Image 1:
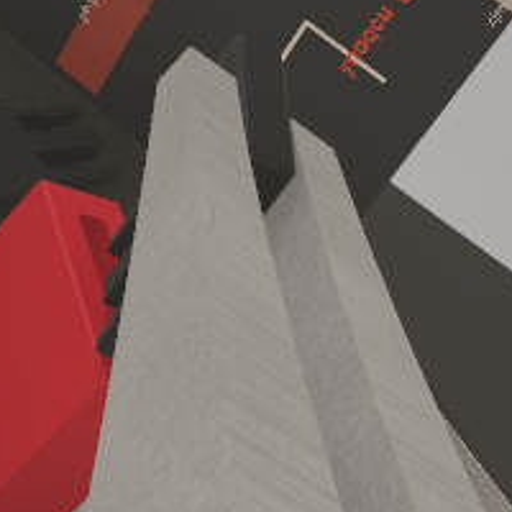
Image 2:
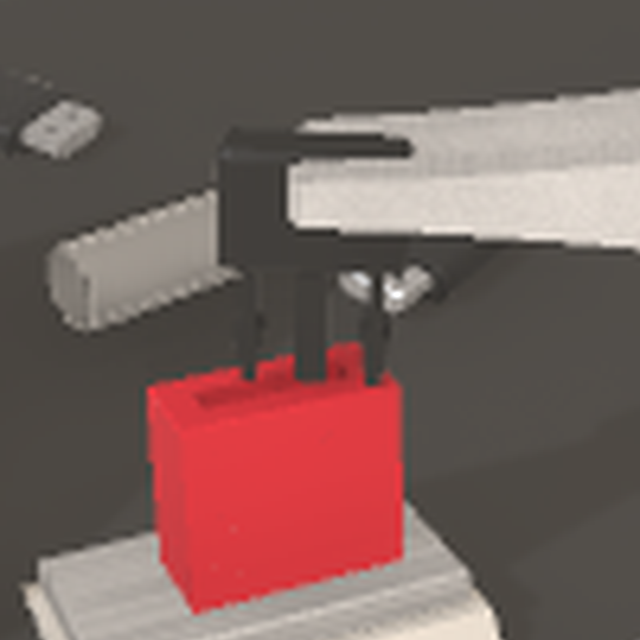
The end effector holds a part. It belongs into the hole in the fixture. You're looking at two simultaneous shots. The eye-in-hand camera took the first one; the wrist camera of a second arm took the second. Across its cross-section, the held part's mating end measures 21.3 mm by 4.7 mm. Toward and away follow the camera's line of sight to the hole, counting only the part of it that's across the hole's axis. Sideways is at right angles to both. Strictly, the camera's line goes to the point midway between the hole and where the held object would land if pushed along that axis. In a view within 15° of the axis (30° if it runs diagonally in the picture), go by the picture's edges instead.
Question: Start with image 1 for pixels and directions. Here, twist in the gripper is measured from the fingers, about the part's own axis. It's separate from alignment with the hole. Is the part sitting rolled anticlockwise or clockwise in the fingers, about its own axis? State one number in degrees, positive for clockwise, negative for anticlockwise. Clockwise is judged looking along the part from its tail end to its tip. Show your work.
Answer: Across its tip, its midline runs from [102, 293] to [133, 308]
Square in the fingers, that would run from [102, 293] to [133, 308]
So it's rolled about 0°
Final answer: 0
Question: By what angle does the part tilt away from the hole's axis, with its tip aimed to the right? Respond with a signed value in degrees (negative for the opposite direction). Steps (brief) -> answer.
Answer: Tip at [118, 300]
30 mm back along its center line: [236, 136]
If it were straight, that would be at [265, 145]
The difference has a component of 27.4 px to the left
At about 8.38 px/mm, that's 27.4 / 8.38 = 3.3 mm
Its tail end leans asin(3.3 / 30) = 6° that way, so its tip points to the right
Final answer: 6
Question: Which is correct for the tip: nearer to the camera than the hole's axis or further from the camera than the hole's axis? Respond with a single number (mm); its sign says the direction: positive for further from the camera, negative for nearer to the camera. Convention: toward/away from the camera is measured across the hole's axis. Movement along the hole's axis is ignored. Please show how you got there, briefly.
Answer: Image 1: tip at [118, 300], hole at [113, 280]
Image 2: tip at [311, 374], hole at [272, 384]
Let g be the gap along the axis, d the offset away from image 1's camera, and s the offset to the right in image 1
s ≈ 2.3 mm
In image 1 it looks -1.3 mm out along the axis: 0.85 g + 0.53 d = -1.3
In image 2 it looks 5.4 mm across the axis (right is positive): -0.86 d + 0.52 s = 5.4
Solving: g = 1.5 mm, d = -4.9 mm
Final answer: -4.9
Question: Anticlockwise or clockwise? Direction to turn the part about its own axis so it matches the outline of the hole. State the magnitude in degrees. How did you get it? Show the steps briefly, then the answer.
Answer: Across its tip, its midline runs from [102, 293] to [133, 308]
Matched to the hole, that would run from [103, 299] to [132, 301]
So it's rolled about 25° clockwise
Final answer: 25° anticlockwise
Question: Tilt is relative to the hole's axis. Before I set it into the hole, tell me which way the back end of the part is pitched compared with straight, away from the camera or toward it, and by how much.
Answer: Toward the camera by 7°
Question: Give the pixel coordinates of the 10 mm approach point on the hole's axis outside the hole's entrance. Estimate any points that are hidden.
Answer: [158, 231]
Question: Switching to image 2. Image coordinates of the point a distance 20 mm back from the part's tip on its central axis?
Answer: [313, 253]
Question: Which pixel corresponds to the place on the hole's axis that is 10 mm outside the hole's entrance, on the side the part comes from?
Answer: [268, 320]
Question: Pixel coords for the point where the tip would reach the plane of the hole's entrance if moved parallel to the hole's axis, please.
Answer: [311, 384]
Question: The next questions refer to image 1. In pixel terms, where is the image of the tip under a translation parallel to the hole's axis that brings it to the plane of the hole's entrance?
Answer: [110, 308]
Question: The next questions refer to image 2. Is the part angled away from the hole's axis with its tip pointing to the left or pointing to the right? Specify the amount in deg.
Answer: 3° left
